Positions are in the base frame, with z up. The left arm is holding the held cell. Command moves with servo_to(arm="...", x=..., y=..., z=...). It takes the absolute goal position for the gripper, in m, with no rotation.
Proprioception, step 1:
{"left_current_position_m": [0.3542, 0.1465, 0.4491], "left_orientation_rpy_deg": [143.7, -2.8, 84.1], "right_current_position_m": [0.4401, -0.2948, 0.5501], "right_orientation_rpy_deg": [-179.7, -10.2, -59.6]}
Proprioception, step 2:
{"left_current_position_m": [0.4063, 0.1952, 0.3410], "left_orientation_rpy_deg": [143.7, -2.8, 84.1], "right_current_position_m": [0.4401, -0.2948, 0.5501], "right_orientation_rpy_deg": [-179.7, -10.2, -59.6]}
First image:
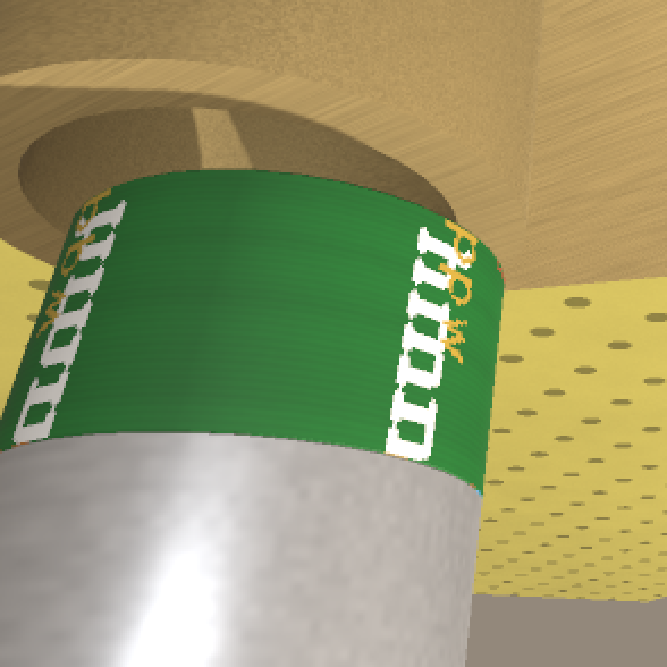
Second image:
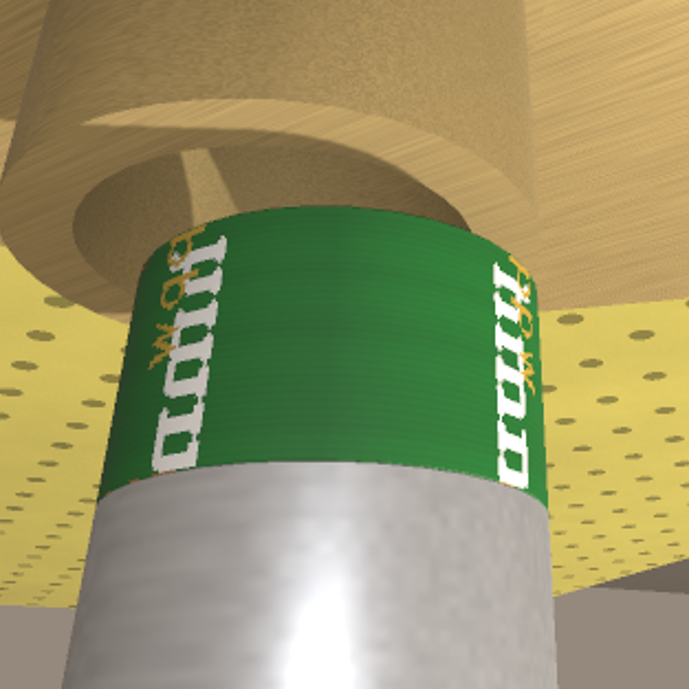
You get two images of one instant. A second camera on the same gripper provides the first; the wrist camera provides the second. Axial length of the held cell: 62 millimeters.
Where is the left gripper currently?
[0.4063, 0.1952, 0.3410]
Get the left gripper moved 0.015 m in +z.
servo_to(arm="left", x=0.4063, y=0.1952, z=0.3560)
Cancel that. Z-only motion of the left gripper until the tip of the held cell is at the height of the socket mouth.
servo_to(arm="left", x=0.4063, y=0.1952, z=0.3350)
